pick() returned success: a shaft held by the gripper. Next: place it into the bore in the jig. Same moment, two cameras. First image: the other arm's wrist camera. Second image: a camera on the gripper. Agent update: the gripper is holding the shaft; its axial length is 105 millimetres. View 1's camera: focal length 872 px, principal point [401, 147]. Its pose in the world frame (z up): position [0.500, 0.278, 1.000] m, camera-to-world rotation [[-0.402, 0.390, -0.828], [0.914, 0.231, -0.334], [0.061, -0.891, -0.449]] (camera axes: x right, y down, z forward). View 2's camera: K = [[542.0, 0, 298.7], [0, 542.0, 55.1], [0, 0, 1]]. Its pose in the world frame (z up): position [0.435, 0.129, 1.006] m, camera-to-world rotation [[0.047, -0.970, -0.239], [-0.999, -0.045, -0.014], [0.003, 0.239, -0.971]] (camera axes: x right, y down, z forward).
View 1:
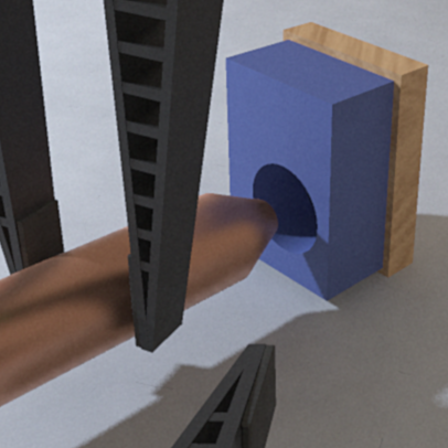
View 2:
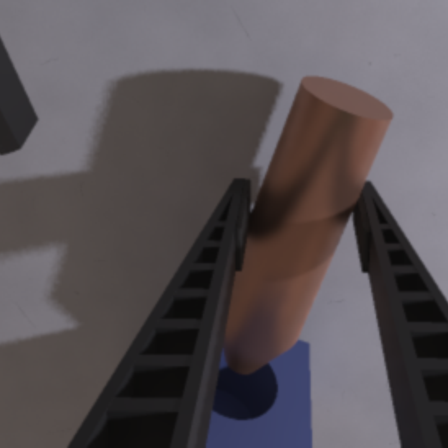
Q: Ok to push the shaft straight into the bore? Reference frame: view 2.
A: Yes. It's lined up and straight, so push it straight in.
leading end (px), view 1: [265, 217]
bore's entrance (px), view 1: [284, 209]
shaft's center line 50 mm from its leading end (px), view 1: [138, 276]
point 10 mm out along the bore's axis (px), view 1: [262, 219]
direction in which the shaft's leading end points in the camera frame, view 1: [0.65, -0.30, 0.69]
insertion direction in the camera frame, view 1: [0.65, -0.30, 0.69]
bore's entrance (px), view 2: [234, 377]
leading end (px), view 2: [241, 359]
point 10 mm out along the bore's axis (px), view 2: [243, 355]
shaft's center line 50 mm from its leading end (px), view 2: [288, 242]
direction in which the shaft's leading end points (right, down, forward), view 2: [-0.34, 0.91, 0.23]
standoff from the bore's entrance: 8.6 mm
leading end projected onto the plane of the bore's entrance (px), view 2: [233, 377]
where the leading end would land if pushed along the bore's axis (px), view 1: [284, 208]
